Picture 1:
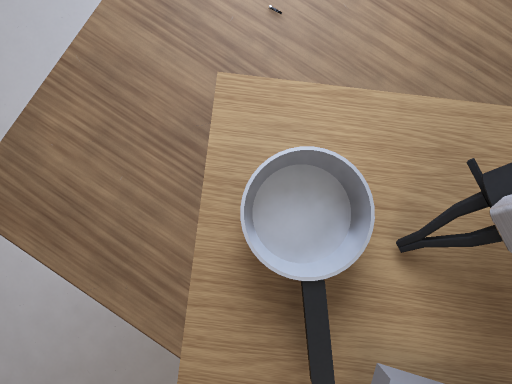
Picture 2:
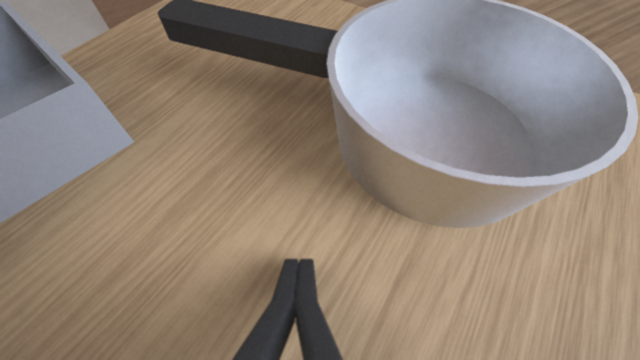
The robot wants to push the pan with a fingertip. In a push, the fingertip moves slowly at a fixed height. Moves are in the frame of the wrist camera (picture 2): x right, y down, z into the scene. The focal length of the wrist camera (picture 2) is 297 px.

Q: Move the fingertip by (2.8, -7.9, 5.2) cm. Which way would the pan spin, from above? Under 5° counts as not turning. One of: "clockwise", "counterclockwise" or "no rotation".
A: clockwise
